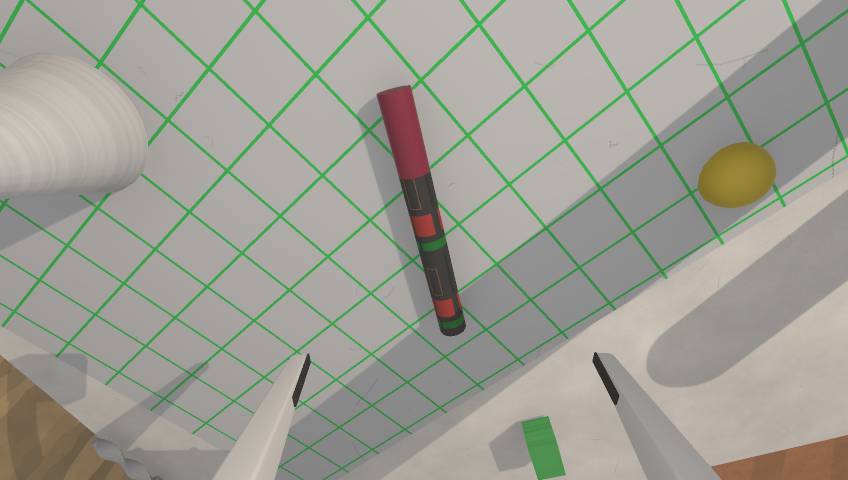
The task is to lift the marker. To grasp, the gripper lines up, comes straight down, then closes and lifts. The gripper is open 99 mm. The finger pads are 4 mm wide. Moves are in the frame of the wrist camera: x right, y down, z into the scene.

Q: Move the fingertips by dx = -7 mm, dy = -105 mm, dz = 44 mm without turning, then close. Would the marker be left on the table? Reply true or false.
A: false
